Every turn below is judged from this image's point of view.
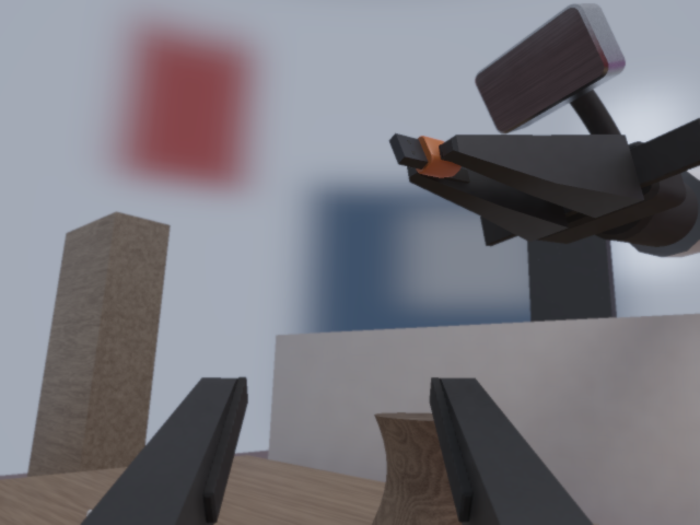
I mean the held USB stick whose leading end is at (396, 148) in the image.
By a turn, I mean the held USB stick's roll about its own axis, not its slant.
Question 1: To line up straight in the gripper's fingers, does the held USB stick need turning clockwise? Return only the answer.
Yes
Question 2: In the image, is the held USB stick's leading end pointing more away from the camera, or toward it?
Toward
